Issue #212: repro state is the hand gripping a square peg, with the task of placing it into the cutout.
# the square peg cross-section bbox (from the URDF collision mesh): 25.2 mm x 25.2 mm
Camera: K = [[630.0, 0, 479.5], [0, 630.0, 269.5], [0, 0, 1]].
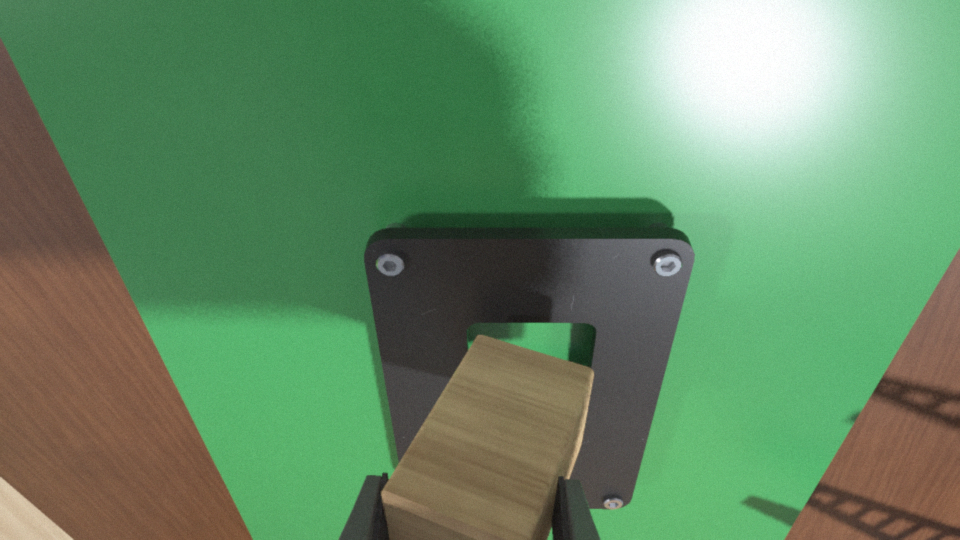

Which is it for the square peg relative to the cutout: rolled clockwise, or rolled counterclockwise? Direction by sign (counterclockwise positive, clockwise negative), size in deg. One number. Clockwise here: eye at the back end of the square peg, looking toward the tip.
-1.1

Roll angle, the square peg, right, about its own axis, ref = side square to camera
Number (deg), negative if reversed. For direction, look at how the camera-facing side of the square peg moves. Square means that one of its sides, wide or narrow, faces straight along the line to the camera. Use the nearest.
-13.1

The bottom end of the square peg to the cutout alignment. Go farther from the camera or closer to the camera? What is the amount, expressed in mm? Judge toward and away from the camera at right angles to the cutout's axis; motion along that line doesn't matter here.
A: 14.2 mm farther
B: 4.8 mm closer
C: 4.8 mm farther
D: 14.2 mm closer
C

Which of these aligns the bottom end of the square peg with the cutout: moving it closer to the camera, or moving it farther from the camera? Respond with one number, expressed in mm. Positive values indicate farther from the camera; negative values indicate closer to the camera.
4.8

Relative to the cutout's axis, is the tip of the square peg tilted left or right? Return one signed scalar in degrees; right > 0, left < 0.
21.6

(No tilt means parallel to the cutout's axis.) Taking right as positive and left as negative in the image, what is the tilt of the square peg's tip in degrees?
21.6°

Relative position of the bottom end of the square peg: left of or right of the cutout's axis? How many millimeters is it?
right, 0.3 mm

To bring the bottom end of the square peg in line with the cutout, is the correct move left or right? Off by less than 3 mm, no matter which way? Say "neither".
neither

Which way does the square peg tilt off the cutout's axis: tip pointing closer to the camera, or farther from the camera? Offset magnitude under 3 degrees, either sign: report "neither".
farther

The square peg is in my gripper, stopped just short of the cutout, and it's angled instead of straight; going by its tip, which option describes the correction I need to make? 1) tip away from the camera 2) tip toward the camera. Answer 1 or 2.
2
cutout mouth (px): (529, 366)
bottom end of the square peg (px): (532, 388)
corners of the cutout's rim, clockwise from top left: (466, 322), (598, 323), (585, 405), (469, 405)
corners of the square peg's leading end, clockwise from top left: (484, 335), (589, 367), (577, 438), (482, 406)
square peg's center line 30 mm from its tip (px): (477, 505)
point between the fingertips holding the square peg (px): (473, 497)
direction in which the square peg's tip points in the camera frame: [0.39, -0.56, 0.73]
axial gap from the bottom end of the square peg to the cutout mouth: 10.4 mm
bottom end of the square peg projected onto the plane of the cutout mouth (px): (530, 352)
